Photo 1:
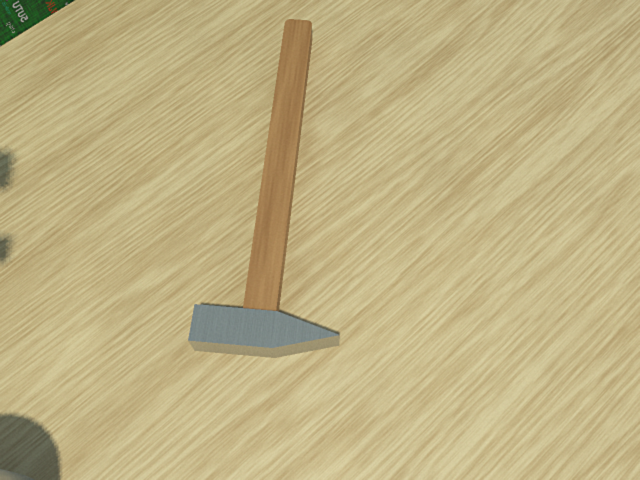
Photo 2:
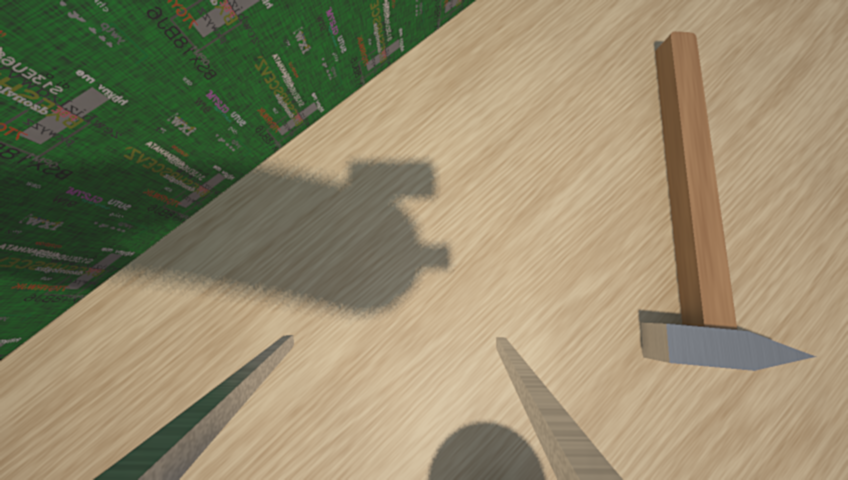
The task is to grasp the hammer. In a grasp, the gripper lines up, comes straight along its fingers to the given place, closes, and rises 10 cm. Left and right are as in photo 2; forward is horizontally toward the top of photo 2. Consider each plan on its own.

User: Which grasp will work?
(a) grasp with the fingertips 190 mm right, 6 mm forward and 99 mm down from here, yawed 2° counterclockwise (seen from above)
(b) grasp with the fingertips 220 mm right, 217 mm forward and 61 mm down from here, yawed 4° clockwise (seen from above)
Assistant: (a)
